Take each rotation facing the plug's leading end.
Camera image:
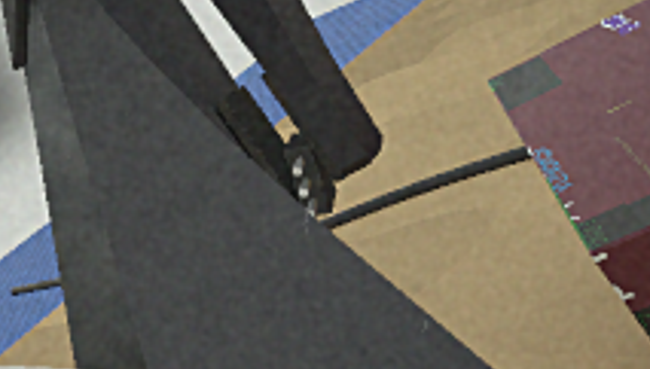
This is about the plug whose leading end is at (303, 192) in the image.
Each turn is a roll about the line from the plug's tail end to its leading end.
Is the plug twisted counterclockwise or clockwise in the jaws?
Clockwise

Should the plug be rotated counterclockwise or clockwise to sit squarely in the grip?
Counterclockwise
